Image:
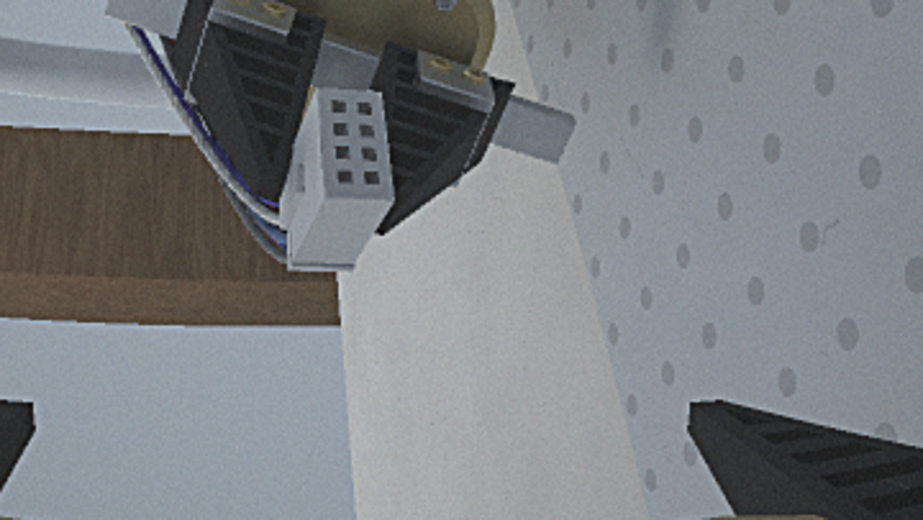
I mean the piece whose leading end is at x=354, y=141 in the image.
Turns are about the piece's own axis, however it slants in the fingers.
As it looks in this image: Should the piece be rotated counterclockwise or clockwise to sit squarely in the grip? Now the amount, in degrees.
clockwise, 17 degrees
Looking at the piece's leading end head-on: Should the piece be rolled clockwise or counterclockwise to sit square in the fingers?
clockwise
